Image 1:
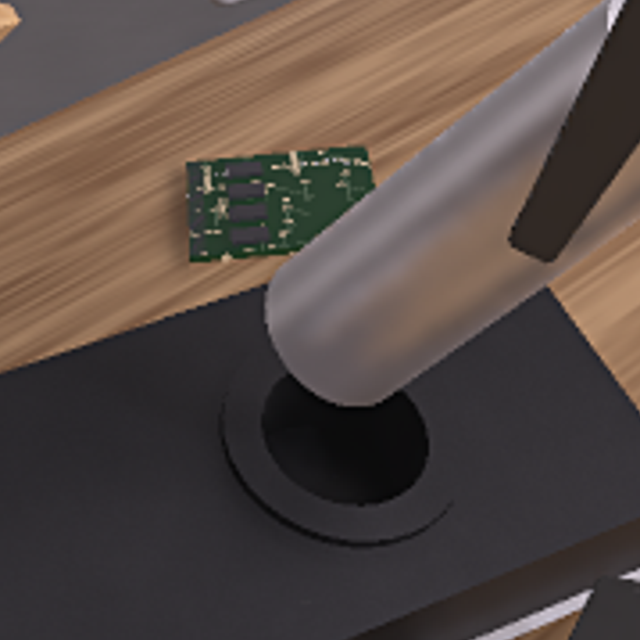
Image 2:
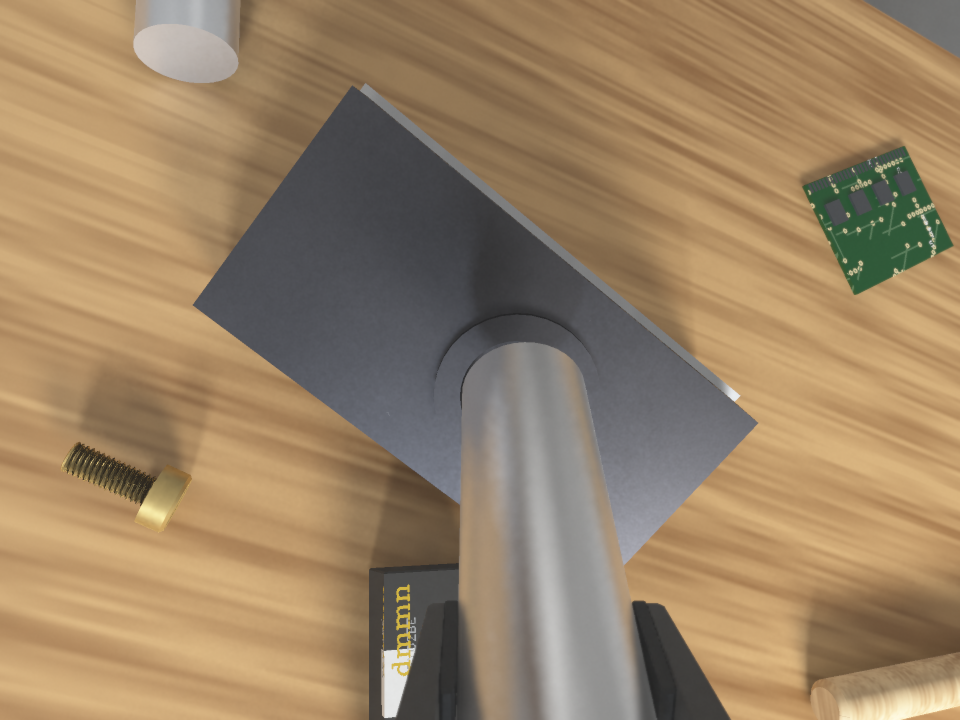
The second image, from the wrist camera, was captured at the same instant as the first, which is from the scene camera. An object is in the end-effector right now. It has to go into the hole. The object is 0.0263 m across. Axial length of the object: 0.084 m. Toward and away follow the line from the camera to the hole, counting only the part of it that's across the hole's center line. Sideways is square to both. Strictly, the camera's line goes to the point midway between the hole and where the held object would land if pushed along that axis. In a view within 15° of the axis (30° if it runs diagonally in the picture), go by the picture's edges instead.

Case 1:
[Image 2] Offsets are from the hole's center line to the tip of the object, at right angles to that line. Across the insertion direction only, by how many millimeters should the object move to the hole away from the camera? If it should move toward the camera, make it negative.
+7 mm

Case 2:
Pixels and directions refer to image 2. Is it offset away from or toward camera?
Toward

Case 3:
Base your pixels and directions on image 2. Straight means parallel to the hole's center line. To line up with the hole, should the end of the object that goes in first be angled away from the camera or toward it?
away

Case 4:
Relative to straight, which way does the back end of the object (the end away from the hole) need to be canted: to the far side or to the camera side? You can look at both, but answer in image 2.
Camera side

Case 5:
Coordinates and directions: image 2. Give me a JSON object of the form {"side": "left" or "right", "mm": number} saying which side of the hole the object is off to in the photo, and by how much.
{"side": "right", "mm": 2}

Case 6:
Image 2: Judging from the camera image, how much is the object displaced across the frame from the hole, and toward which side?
2 mm toward the right
